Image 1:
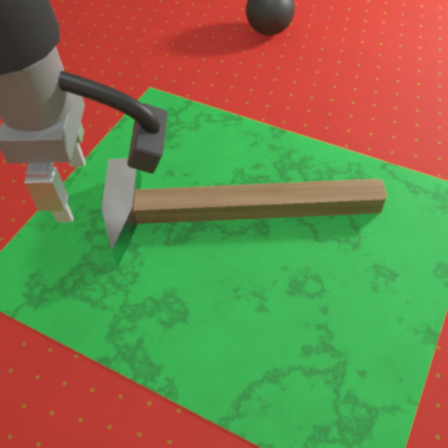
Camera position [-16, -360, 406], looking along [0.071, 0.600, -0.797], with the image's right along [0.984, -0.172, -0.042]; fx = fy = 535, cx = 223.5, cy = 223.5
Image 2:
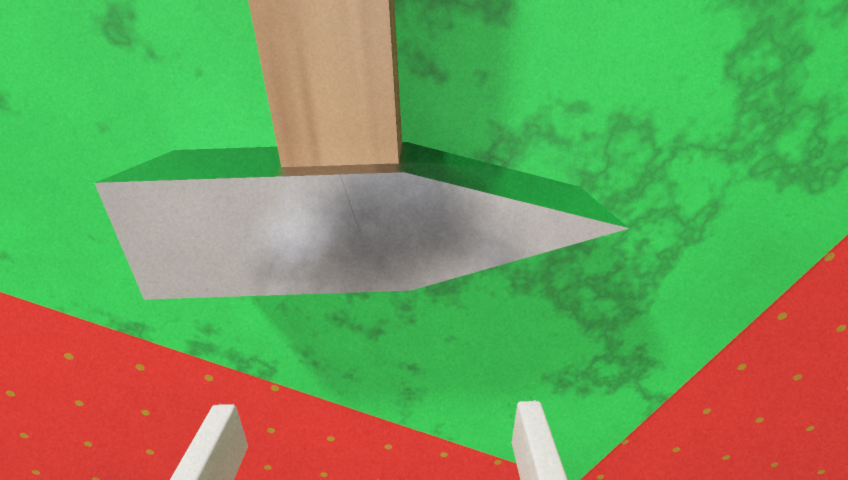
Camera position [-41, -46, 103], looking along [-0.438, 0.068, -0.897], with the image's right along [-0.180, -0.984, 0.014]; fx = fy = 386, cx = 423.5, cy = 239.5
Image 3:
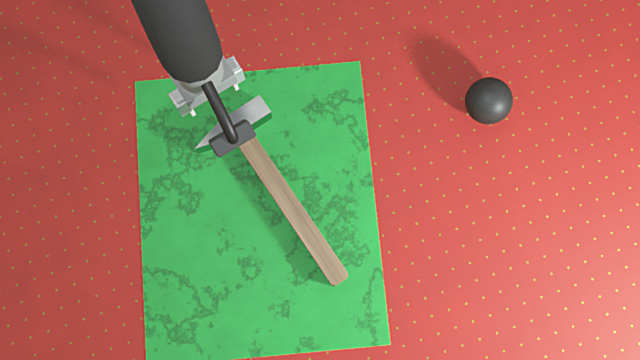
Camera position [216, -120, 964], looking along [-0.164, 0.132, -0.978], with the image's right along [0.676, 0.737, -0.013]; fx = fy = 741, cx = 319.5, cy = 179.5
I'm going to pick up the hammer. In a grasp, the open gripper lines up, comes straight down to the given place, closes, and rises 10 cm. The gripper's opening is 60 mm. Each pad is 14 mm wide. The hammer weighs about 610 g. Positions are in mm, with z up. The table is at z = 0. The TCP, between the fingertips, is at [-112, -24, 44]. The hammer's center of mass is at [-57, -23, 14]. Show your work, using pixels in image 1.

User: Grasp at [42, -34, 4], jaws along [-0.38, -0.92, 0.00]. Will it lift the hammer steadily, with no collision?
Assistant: Open fingertips: [236, 225] and [248, 178]
Their height above the table: 4 mm
Way in: clear.
The fingers overlap it by 17 mm from their tips.
Width at the pads: 30 mm
Once gripped, the pads press on it about 15° from head-on.
Weight: about 610 g
Center of mass: [138, 202], 97 mm horizontally from the middle of where it's gripped
That's more twist than the pads can resist.
Answer: No.
